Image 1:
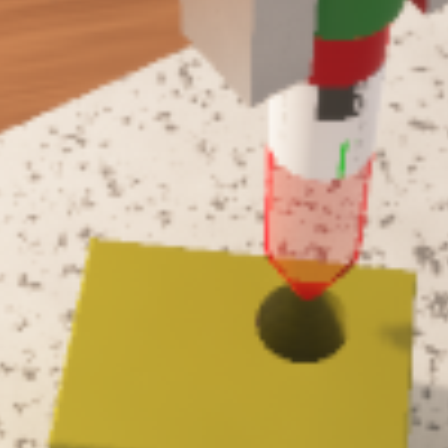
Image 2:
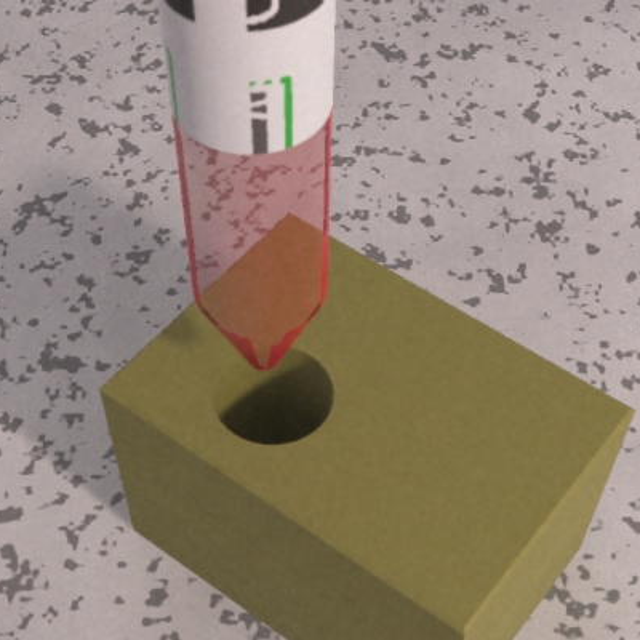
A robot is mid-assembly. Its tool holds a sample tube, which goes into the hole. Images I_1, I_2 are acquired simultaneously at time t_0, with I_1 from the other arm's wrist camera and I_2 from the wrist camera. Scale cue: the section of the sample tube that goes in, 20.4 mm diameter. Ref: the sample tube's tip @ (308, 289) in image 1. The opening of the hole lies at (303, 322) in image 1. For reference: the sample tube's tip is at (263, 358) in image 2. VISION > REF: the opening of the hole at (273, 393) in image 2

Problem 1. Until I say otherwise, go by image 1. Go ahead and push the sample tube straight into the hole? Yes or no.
No. Shift the sample tube 1.5 mm toward the viewer. Then push it straight in.
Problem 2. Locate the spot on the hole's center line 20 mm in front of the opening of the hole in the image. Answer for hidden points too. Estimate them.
(307, 273)
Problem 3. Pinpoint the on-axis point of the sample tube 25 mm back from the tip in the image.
(313, 223)
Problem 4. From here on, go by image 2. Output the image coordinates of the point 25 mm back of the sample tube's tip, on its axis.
(258, 253)
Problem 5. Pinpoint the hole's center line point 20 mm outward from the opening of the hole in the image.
(270, 319)
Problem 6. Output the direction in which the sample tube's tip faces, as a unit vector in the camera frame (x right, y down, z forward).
[-0.01, 0.54, 0.84]
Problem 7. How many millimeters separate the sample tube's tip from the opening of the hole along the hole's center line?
11.3 mm
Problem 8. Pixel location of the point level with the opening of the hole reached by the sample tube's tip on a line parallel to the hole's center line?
(265, 398)
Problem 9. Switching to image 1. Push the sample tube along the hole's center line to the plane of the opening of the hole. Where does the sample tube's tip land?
(305, 316)
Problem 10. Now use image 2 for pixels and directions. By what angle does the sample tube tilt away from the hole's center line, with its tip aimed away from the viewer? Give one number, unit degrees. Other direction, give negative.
0
